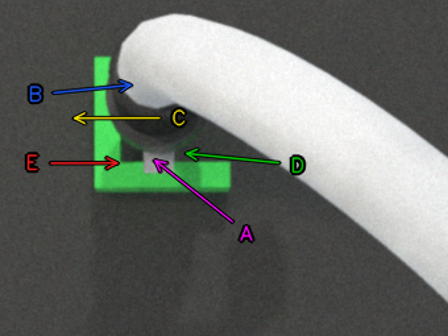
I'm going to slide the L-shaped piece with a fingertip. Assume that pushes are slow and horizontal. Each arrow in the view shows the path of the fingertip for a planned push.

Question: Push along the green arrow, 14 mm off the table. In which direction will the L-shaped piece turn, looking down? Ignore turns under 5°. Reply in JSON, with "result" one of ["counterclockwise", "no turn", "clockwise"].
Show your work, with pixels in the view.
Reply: The push goes from (279, 162) to (186, 153).
In the view, it goes mostly left.
The center of mass is at (138, 149).
The push's line passes through the center of mass.
Pushing left, through the center of mass, slides it with almost no turn.
Answer: {"result": "no turn"}
